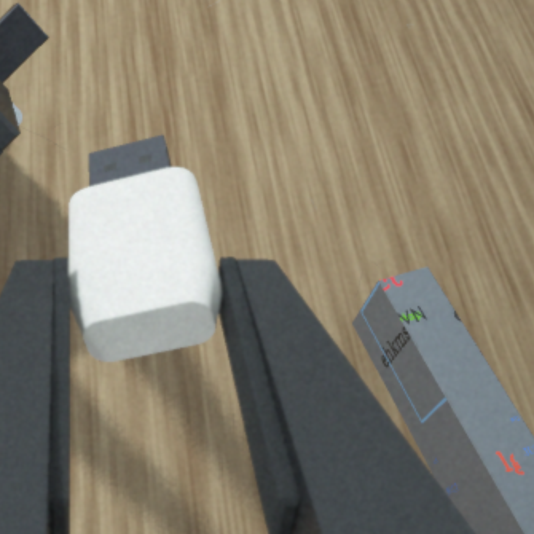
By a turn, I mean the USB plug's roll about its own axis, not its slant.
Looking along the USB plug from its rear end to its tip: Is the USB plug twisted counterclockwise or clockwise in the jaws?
Counterclockwise
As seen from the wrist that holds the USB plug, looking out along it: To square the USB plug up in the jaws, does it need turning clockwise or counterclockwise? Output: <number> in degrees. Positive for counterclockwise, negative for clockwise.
-16
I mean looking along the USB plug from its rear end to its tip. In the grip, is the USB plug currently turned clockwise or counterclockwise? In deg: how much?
Counterclockwise, 16°
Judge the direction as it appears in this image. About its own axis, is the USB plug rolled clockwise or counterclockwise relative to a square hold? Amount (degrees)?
Counterclockwise, 16°
